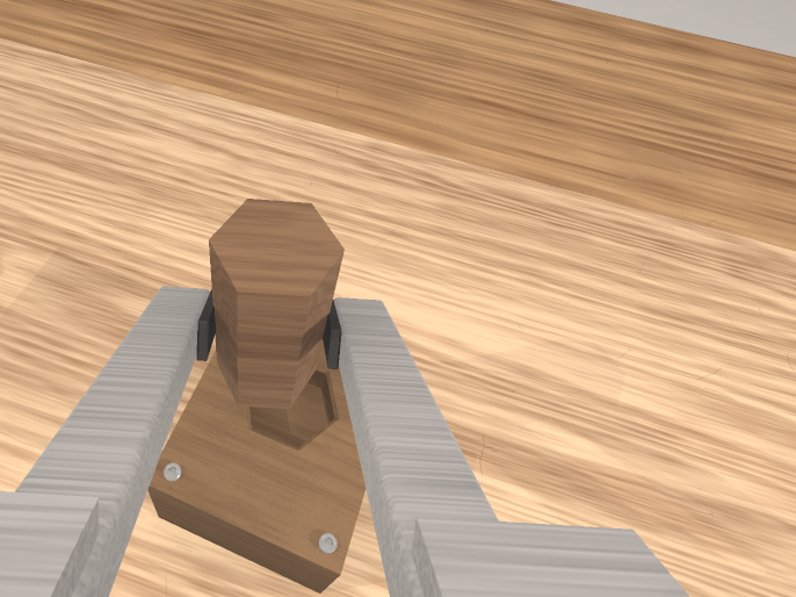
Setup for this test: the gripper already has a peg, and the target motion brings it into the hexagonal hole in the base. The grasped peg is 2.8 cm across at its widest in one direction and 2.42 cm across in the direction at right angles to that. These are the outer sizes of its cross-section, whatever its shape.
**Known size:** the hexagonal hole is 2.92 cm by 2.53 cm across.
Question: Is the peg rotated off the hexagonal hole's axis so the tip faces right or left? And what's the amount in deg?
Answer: 1° right

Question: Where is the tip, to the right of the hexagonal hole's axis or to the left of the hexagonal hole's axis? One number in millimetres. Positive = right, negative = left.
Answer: -8.6

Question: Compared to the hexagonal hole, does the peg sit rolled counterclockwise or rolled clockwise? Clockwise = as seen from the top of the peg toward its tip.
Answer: Counterclockwise

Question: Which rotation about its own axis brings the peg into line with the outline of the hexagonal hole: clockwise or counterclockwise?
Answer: Clockwise

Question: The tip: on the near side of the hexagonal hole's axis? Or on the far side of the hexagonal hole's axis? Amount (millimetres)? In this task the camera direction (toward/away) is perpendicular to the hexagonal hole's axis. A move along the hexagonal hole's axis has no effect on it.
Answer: 0.5 mm to the far side

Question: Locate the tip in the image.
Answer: [266, 365]

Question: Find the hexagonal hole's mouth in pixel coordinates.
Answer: [290, 398]

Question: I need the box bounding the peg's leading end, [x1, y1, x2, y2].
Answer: [219, 326, 313, 408]

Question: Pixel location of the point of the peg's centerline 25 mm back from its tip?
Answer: [270, 320]

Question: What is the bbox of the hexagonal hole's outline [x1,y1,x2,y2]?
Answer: [247, 357, 334, 444]

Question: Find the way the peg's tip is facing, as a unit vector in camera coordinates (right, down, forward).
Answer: [-0.06, 0.62, 0.78]

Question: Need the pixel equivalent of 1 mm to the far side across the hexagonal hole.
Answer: 3.1

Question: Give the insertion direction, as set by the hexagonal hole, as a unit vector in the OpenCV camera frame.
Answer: [-0.08, 0.61, 0.79]

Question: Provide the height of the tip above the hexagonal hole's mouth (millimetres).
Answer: 18.4

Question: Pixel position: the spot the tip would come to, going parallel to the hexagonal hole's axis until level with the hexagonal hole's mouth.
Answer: [263, 392]

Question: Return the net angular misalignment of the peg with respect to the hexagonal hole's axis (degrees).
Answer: 1
